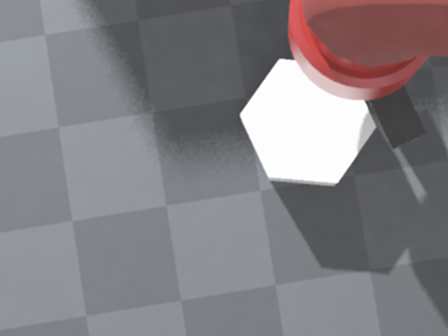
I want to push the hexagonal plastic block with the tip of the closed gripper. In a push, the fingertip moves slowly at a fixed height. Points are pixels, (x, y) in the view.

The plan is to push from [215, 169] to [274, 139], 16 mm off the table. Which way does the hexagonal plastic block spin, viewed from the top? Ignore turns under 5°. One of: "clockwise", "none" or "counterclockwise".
none
